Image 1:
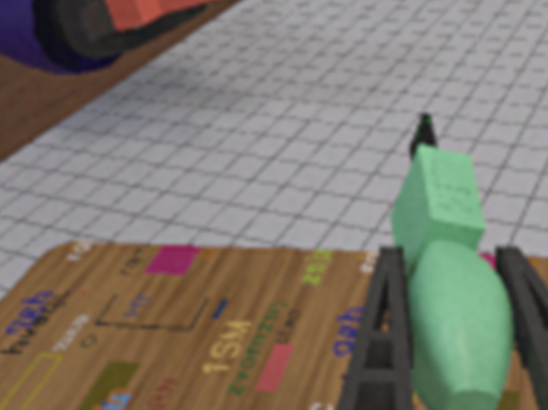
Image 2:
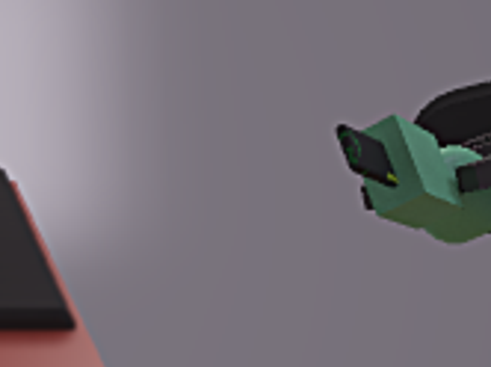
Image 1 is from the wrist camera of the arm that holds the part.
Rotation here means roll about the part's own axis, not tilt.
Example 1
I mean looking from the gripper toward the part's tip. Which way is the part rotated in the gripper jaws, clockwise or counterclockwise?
Clockwise
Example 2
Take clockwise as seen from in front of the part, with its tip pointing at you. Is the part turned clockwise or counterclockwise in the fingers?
Counterclockwise
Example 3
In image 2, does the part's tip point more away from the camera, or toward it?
Toward
